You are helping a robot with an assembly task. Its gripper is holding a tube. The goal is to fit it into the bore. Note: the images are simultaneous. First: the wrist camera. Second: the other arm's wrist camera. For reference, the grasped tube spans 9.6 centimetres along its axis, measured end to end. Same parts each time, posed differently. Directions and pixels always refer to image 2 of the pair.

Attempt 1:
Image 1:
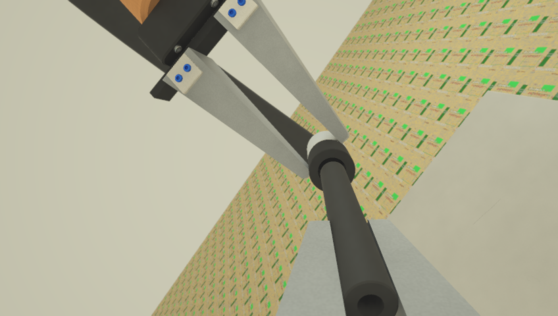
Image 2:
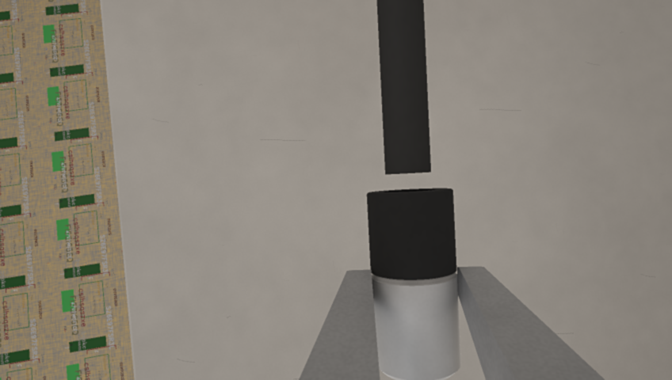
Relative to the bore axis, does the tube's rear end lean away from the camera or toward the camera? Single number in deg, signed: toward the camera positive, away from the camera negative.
0

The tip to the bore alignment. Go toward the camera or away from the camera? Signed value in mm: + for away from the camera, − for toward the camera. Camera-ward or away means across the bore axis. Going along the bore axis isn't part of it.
0.1

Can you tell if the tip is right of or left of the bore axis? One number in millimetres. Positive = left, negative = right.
0.1

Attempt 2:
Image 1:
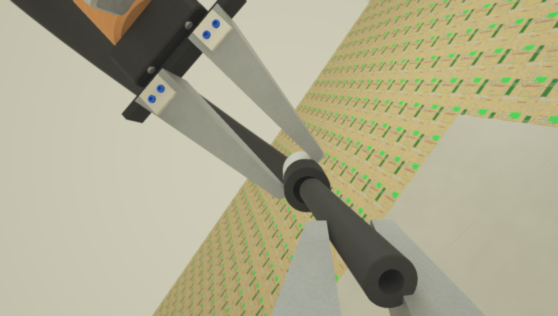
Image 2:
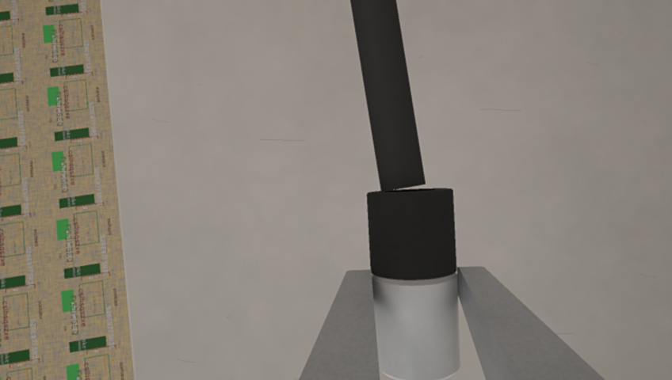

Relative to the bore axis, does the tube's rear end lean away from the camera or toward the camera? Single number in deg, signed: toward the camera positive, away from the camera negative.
0

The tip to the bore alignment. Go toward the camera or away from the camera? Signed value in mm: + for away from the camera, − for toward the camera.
-1.5

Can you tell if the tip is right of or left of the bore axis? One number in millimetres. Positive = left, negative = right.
1.6

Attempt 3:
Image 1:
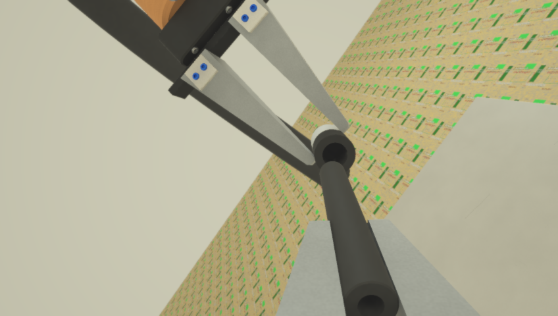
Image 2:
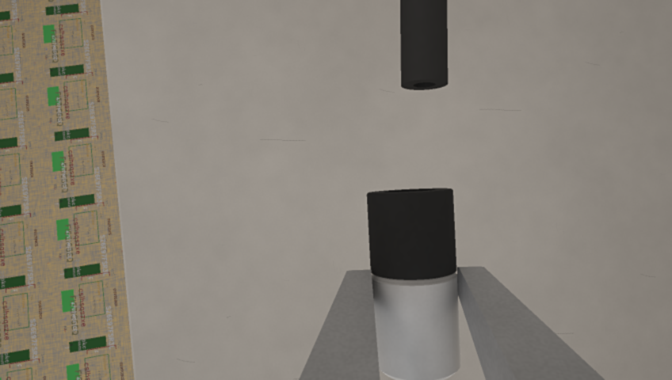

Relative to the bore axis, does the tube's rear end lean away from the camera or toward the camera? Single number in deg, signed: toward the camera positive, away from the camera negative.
-2

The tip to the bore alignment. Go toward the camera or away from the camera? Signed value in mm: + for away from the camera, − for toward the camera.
0.0

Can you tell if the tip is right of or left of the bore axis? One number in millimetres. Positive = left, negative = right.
-5.3

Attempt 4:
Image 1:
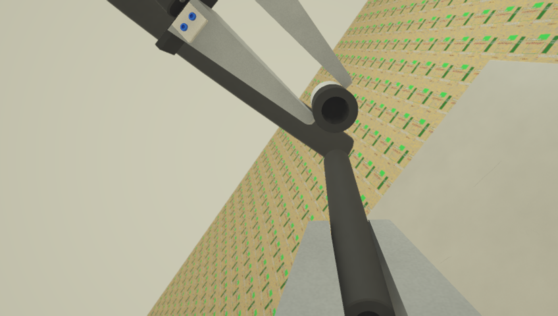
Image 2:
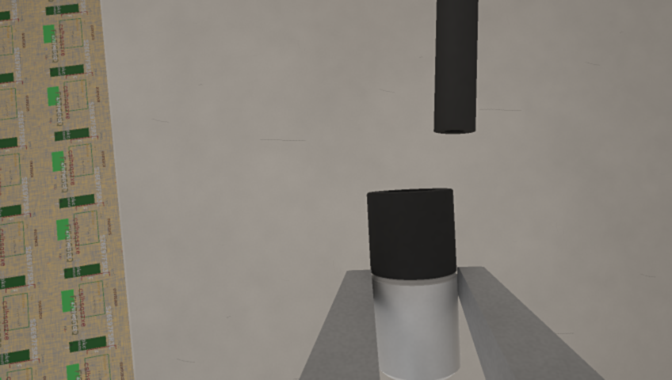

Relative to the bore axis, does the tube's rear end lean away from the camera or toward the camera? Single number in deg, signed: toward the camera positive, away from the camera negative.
-3

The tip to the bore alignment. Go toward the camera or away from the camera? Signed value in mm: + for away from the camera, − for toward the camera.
-17.2

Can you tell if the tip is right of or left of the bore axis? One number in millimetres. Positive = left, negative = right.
-13.3

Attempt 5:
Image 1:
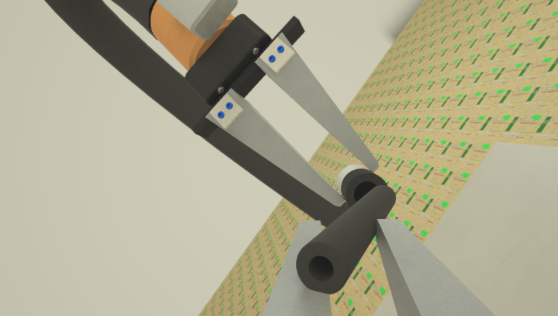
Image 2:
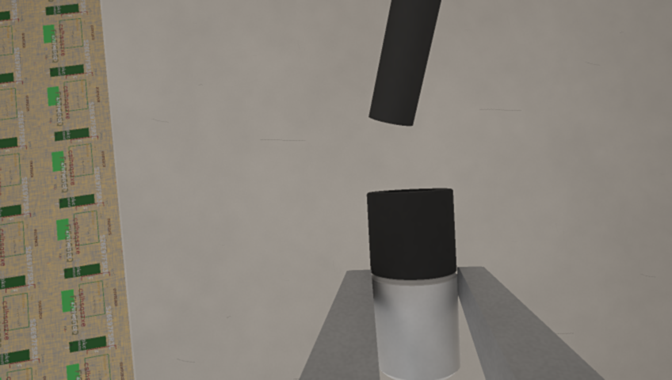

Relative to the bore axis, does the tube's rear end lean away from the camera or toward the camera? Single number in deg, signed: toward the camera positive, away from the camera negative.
14

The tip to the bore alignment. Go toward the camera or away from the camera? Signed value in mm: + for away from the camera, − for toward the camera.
-0.9

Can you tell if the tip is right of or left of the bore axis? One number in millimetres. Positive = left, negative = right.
4.0

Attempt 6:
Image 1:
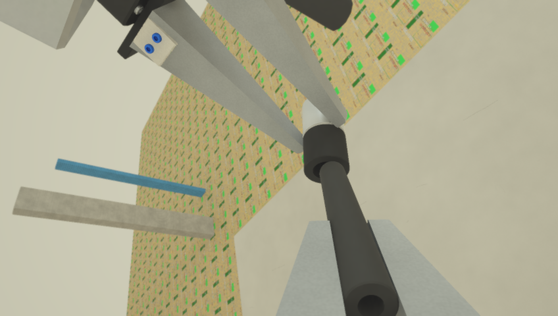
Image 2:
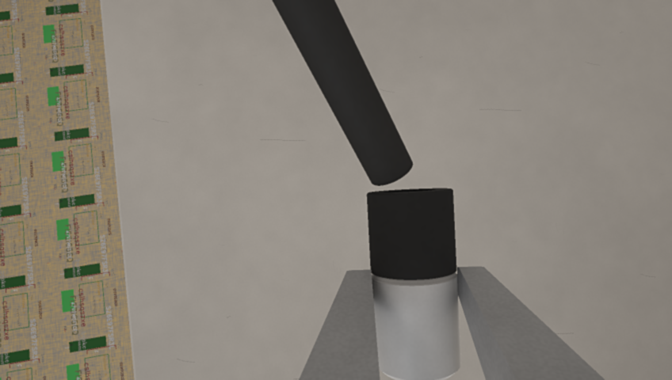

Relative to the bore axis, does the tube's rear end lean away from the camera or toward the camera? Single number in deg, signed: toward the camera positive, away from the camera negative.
28

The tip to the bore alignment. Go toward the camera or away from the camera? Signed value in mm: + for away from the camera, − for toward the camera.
1.9

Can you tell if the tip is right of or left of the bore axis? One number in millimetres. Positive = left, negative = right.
4.4
